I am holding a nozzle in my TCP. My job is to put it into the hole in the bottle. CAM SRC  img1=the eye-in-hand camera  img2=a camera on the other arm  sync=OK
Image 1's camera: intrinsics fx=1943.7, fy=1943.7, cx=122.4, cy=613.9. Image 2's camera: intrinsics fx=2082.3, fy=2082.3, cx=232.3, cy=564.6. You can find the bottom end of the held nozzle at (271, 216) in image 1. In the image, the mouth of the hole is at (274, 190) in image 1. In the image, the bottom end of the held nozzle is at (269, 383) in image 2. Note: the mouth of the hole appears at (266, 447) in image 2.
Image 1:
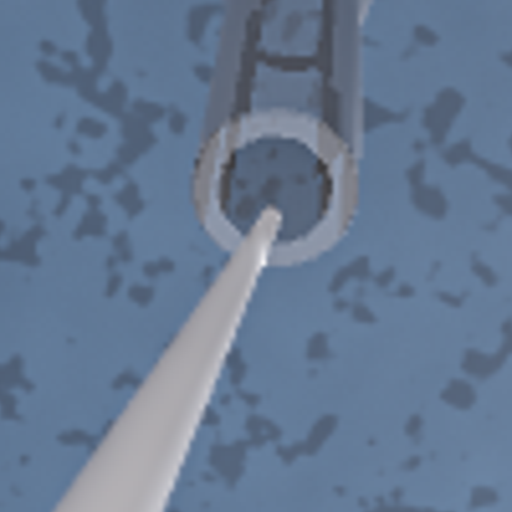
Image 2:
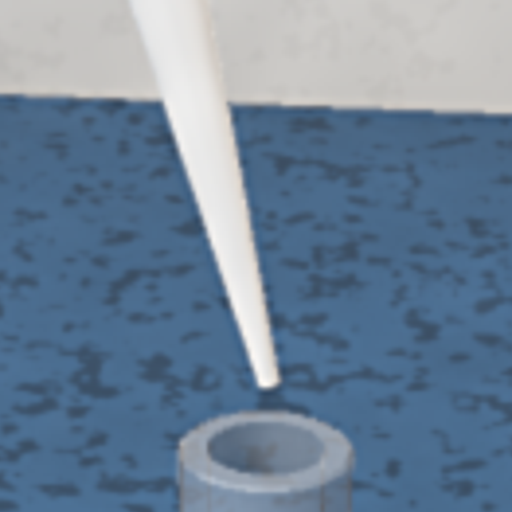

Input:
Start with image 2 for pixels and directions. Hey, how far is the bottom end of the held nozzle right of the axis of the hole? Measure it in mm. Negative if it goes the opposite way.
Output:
0.2
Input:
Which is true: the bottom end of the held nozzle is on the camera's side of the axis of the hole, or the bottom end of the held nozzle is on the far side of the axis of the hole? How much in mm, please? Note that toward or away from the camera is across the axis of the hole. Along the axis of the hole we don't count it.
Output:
Far side, 0.1 mm
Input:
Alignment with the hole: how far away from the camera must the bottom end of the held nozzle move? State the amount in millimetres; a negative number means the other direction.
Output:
-0.1
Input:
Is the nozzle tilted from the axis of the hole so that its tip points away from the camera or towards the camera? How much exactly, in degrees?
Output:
Towards, 10 degrees
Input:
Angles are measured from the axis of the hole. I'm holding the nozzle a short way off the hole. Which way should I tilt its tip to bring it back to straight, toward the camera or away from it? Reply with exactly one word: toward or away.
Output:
away
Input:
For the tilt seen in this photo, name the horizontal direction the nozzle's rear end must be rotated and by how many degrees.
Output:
Right, 15°
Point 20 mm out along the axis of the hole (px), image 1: (265, 281)
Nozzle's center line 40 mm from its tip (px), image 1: (120, 493)
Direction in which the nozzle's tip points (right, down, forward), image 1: [0.35, -0.68, 0.64]
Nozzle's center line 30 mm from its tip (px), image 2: (183, 52)
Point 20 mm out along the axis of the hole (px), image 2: (270, 241)
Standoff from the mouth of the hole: 6.4 mm
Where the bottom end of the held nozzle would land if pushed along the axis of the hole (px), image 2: (268, 447)
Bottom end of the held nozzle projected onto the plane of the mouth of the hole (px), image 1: (274, 189)
